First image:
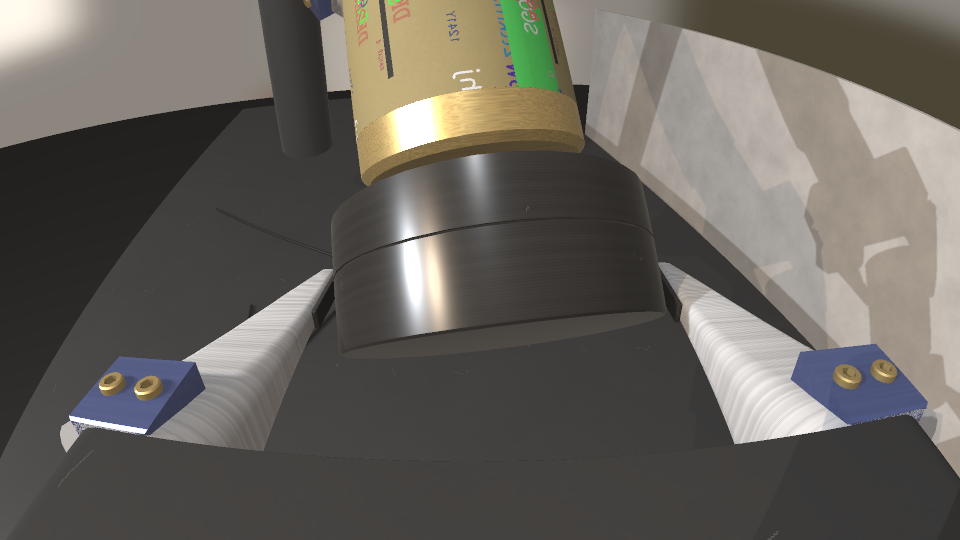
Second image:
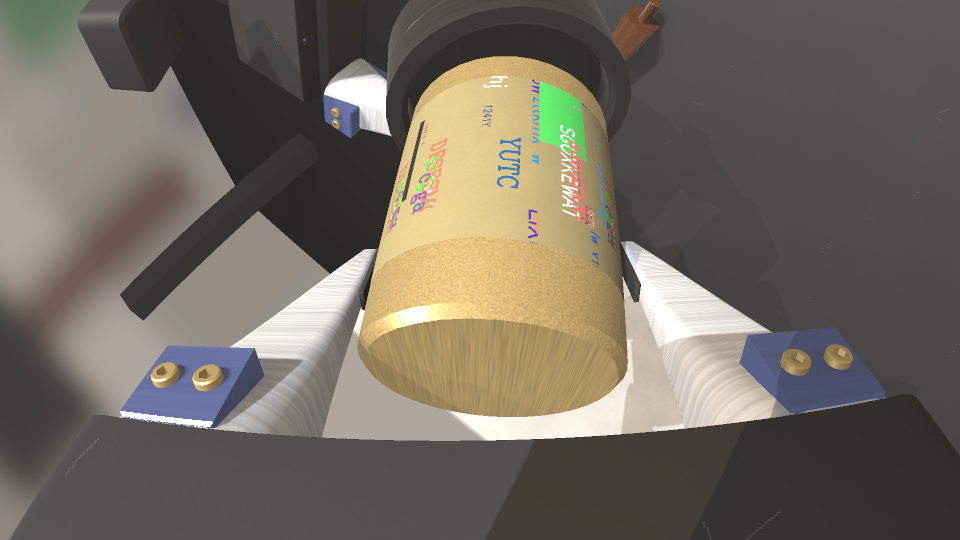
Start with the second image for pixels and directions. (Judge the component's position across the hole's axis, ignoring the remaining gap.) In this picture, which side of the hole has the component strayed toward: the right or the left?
It has strayed toward the left.

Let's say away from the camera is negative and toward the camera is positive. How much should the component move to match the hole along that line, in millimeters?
-3 mm

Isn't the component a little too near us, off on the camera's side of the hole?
Yes

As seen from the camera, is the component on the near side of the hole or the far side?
near

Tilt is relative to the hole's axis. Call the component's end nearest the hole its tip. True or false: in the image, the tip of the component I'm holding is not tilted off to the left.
True

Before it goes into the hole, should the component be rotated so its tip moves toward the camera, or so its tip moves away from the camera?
It should be rotated so its tip moves toward the camera.

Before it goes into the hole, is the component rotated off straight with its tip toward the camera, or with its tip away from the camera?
It's rotated with its tip away from the camera.

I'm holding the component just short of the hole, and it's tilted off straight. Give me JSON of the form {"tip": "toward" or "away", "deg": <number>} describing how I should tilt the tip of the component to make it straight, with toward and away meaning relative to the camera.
{"tip": "toward", "deg": 6}
